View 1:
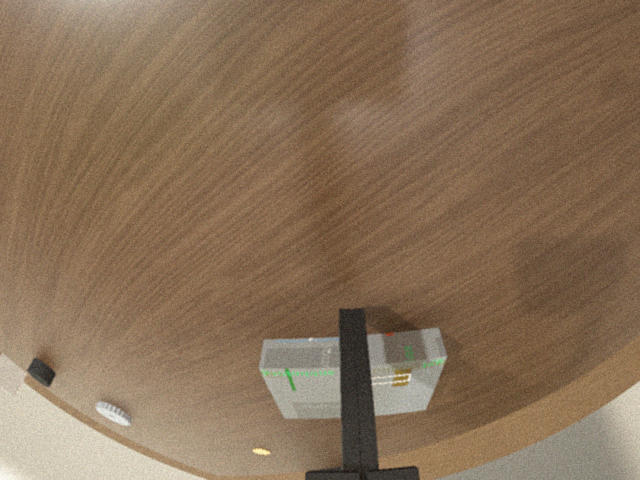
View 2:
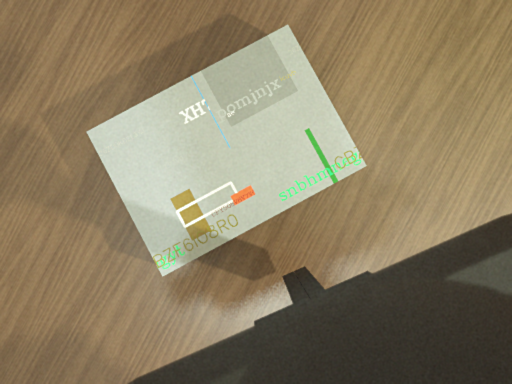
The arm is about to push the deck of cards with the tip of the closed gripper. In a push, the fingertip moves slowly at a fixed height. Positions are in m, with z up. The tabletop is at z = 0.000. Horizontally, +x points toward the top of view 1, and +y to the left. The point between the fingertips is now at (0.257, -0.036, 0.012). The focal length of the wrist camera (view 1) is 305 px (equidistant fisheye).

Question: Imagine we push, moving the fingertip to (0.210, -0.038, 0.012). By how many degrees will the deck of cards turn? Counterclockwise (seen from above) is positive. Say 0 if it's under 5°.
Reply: 0
